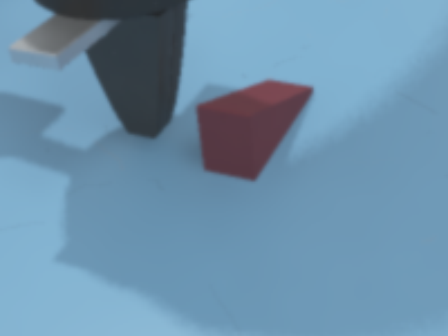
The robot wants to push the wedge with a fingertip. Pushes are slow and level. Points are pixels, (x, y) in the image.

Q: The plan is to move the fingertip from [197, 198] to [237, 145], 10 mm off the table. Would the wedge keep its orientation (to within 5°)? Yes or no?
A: Yes
